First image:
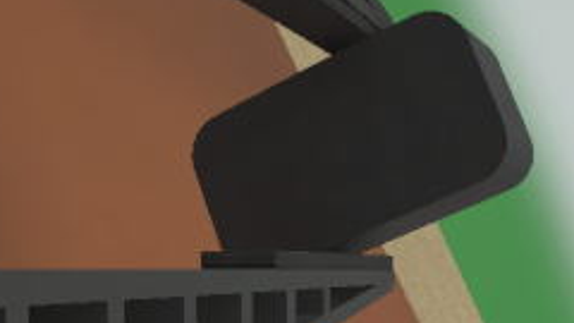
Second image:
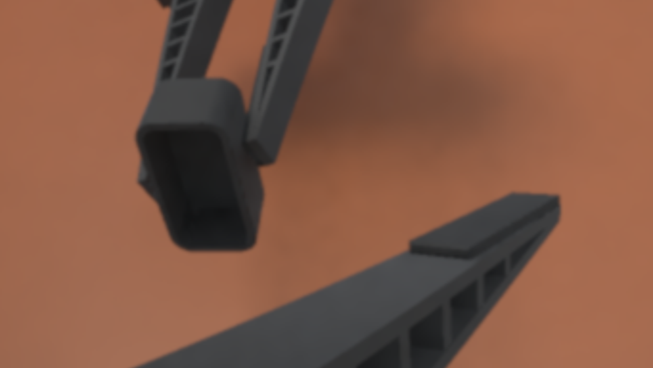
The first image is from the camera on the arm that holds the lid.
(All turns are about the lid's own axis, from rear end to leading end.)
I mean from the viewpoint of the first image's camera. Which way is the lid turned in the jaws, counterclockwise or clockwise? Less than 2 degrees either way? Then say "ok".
Counterclockwise

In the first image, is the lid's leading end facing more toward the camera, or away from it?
Away
